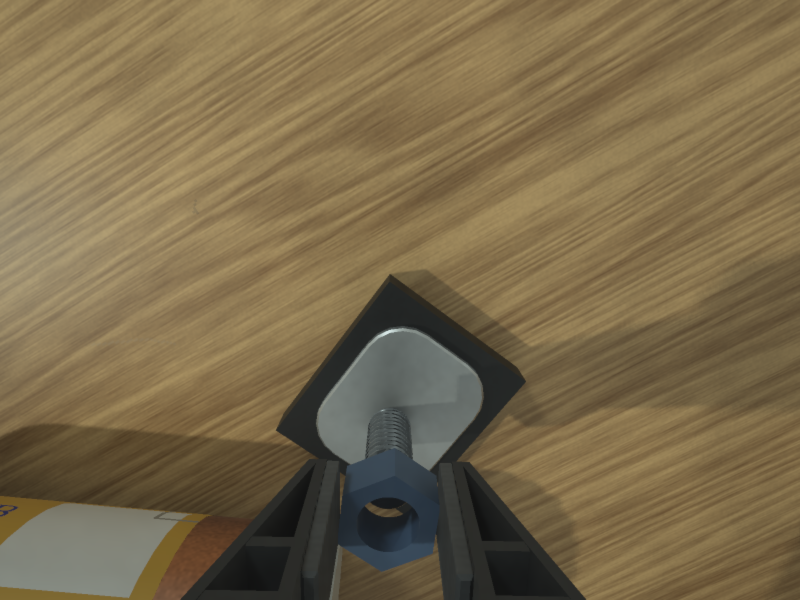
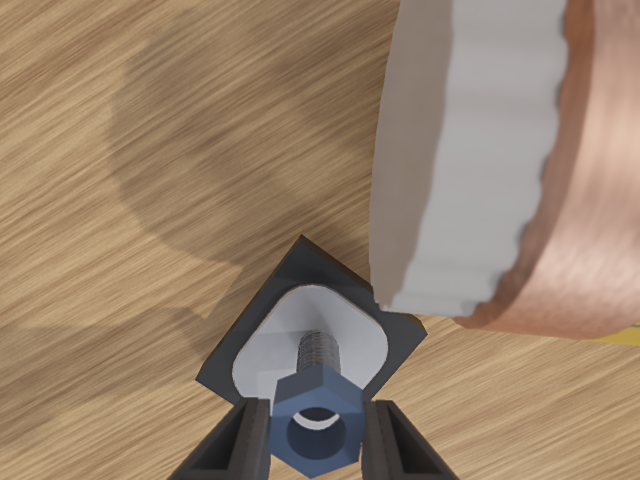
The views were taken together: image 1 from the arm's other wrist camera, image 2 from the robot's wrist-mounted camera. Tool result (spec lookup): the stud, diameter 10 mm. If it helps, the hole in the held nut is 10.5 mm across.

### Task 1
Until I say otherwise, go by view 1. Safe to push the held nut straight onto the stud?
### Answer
Yes. It's lined up and straight, so guide it straight on.
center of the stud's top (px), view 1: [388, 487]
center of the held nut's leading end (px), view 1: [388, 492]
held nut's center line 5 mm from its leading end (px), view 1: [388, 510]
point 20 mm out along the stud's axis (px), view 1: [386, 574]
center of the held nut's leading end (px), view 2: [316, 405]
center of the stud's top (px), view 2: [317, 400]
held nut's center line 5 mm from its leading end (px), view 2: [316, 421]
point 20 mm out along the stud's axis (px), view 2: [316, 476]
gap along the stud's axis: 1.4 mm
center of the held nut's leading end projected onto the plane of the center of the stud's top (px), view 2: [317, 401]
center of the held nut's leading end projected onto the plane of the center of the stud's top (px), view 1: [388, 487]
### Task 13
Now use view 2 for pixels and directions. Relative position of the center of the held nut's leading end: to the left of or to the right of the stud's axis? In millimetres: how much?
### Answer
left, 0.1 mm
